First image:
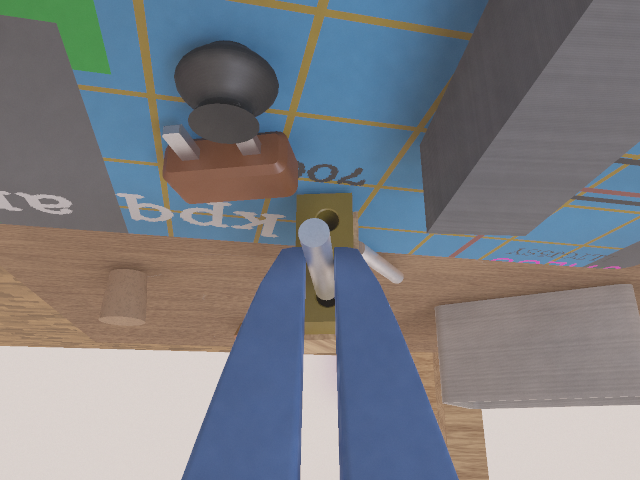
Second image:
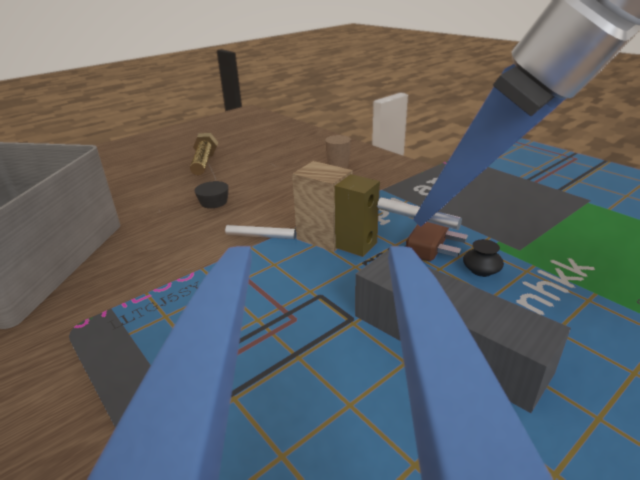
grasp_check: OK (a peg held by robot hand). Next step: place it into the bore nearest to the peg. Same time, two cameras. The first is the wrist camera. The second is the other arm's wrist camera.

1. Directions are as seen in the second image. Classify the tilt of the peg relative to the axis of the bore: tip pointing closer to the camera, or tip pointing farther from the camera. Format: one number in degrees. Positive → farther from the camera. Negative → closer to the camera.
0
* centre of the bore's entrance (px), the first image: [327, 294]
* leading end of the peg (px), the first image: [326, 289]
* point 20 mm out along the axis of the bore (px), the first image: [324, 280]
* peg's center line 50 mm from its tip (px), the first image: [316, 244]
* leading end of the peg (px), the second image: [380, 203]
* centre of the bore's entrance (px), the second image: [371, 200]
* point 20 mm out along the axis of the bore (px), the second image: [395, 207]
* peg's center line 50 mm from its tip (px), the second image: [445, 220]
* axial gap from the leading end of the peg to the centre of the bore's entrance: 7.8 mm
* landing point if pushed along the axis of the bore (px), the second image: [371, 201]
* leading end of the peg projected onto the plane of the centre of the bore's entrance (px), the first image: [327, 294]
